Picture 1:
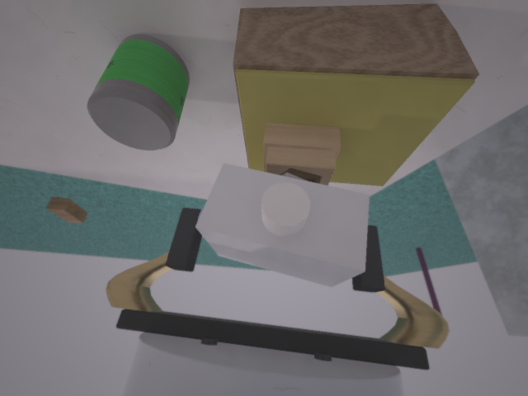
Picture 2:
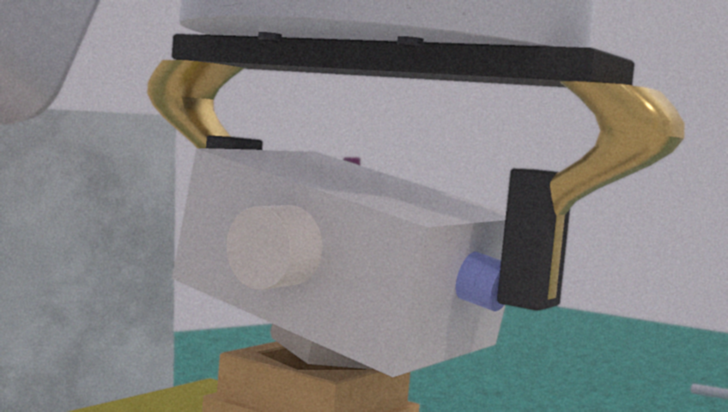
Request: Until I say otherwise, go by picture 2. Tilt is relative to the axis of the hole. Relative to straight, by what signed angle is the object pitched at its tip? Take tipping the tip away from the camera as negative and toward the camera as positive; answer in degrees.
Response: -6°

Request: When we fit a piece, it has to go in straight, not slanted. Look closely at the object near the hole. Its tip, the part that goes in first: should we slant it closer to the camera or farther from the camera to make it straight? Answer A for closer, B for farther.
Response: A

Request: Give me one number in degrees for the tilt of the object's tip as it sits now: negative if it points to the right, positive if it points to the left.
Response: +7°

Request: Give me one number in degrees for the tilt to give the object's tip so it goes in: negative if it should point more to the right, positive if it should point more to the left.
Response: -7°

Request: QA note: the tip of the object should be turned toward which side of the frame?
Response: Right

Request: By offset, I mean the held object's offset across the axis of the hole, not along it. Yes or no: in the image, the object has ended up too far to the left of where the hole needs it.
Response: No

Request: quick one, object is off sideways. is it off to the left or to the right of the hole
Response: to the right

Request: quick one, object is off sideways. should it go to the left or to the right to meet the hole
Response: to the left
